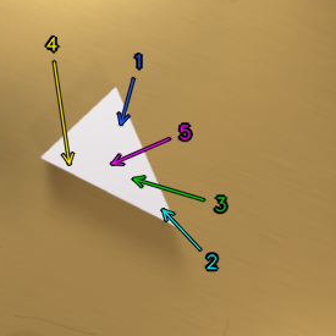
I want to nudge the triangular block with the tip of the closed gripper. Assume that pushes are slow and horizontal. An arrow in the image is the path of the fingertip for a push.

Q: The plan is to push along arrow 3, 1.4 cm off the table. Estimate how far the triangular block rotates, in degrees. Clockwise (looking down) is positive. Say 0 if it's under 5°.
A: 21
